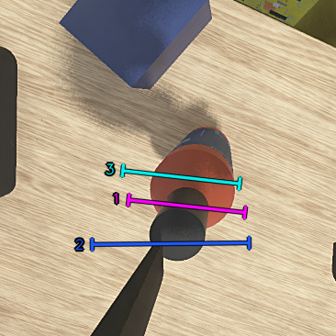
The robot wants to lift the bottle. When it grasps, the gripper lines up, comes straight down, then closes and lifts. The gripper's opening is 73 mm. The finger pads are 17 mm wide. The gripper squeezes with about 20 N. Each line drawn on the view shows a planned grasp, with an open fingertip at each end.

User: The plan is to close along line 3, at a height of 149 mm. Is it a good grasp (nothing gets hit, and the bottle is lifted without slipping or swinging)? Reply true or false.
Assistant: false
